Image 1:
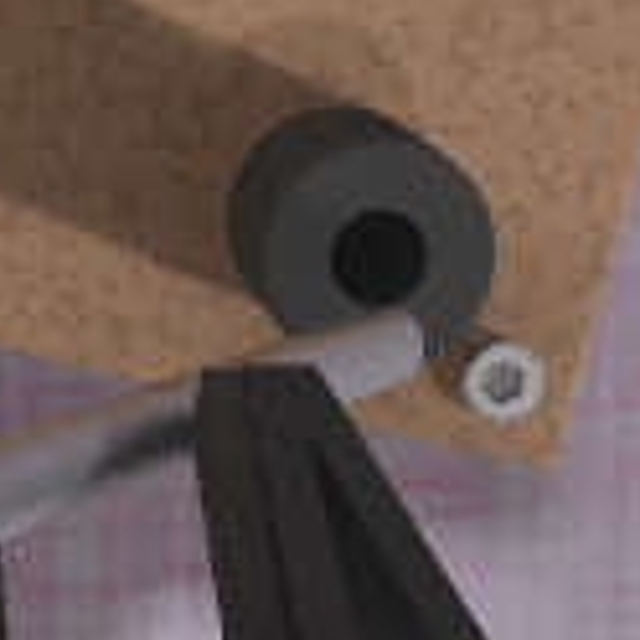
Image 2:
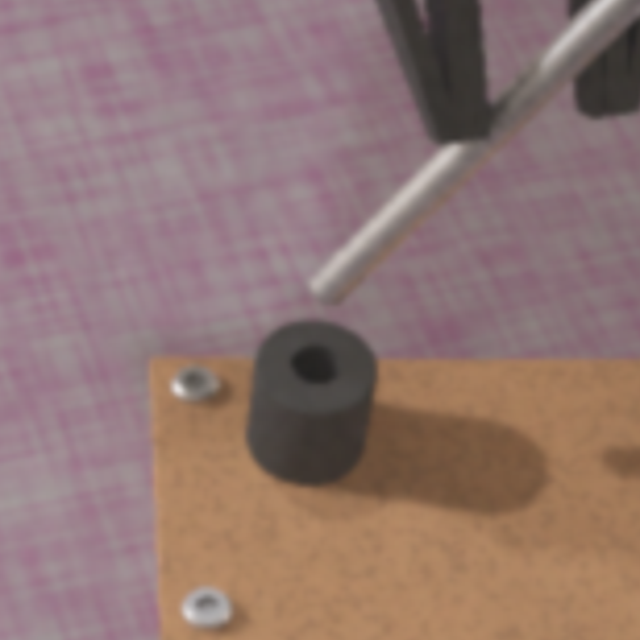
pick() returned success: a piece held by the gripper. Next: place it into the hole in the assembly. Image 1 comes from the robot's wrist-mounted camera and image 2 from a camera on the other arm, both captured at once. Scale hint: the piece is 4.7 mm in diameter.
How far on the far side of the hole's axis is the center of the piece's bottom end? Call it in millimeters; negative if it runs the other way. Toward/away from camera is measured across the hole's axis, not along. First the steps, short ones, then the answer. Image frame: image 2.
Image 2: tip at (322, 293), hole at (316, 364)
Image 1: tip at (391, 342), hole at (379, 258)
Let g be the gap along the axis, d the offset away from image 2's camera, and s the offset to the right in image 2
s ≈ -0.6 mm
In image 2 it looks 8.5 mm out along the axis: 0.64 g + 0.76 d = 8.5
In image 1 it looks 3.1 mm across the axis (down is positive): 0.94 d + 0.34 s = 3.1
Solving: g = 9.1 mm, d = 3.5 mm
Answer: 3.5

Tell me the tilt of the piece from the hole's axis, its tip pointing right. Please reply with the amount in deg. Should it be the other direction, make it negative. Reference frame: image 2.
-32

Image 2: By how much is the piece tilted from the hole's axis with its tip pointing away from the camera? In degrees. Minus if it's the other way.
-14
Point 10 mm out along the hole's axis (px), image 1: (410, 288)
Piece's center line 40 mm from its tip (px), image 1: (62, 465)
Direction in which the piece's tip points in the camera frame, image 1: [0.49, -0.18, 0.85]
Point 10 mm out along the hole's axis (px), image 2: (324, 310)
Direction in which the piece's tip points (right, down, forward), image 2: [-0.57, 0.57, 0.59]
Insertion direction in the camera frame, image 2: [-0.02, 0.60, 0.80]
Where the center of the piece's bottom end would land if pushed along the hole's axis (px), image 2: (314, 342)
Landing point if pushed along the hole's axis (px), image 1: (363, 312)

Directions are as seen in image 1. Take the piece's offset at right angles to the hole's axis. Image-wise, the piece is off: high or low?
Low

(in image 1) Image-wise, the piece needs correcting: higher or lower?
Higher
